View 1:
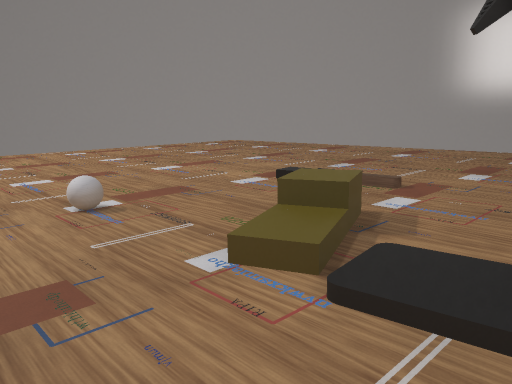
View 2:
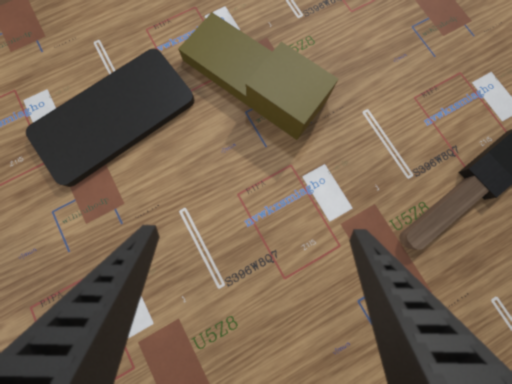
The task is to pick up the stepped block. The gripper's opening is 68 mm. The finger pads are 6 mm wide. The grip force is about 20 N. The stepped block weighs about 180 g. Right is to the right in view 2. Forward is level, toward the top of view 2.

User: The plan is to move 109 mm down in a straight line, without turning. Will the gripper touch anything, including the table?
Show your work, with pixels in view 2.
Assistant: Path of the gripper's tip: (254, 232) to (254, 236)
Height above the table: 149 mm to 40 mm
Nothing is in the way.
Answer: No.
